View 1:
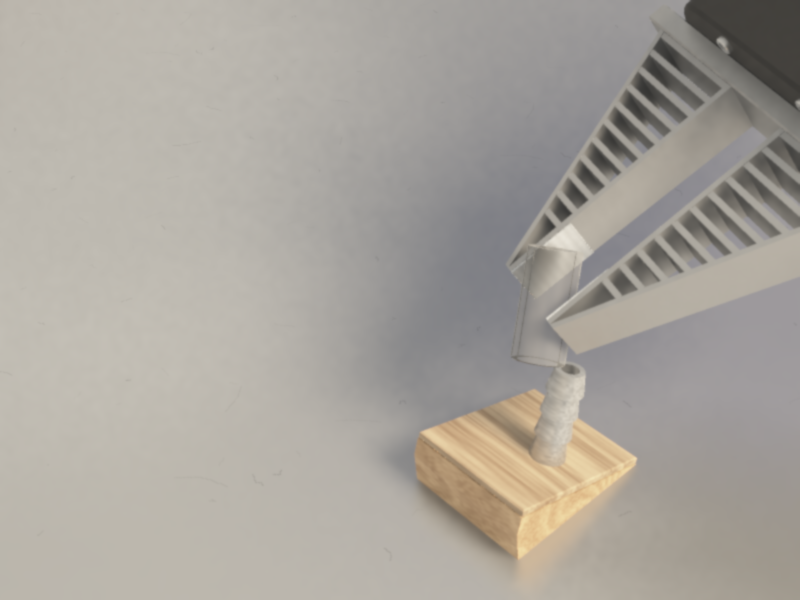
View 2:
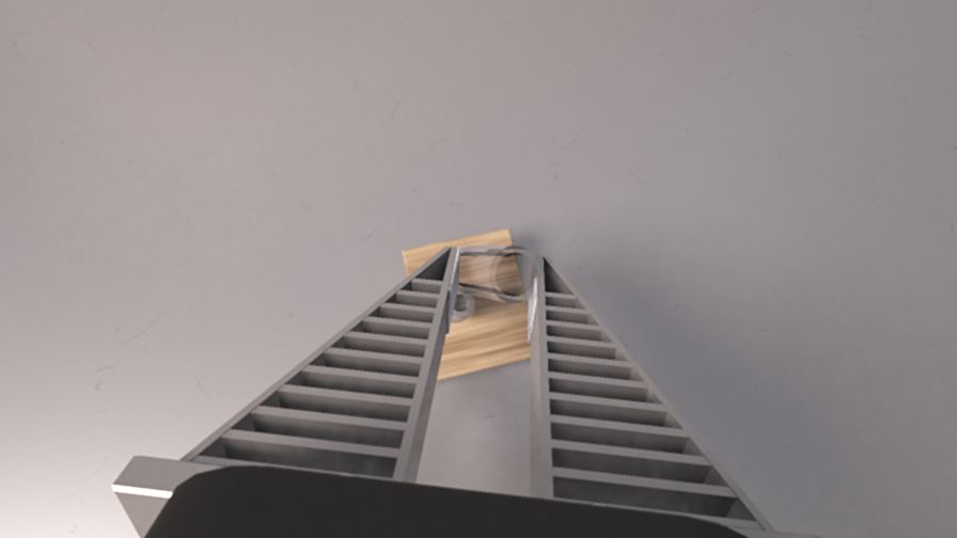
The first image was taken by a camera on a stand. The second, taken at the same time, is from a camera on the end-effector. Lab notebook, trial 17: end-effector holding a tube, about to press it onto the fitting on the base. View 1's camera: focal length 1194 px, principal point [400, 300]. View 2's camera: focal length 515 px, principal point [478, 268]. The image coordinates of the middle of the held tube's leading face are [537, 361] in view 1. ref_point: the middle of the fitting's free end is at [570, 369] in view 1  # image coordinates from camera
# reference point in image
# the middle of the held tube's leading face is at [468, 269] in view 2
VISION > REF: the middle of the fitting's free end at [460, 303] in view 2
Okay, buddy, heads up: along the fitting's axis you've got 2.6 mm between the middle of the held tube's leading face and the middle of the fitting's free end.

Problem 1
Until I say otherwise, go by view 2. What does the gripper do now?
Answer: Tilt the tube's tail end 18.3 deg to the left and 9.2 deg toward the top of the picture, pivoting on its leading end. Shift the tube 2.3 mm to the left and 10.0 mm toward the bottom of the picture. Then slide it straight on.
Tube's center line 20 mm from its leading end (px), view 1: [549, 286]
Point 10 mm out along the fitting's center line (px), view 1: [579, 337]
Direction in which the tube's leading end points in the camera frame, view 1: [-0.14, 0.98, 0.12]
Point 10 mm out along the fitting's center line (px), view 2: [462, 300]
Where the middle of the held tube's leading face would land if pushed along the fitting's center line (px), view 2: [467, 270]
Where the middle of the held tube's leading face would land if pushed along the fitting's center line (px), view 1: [535, 369]
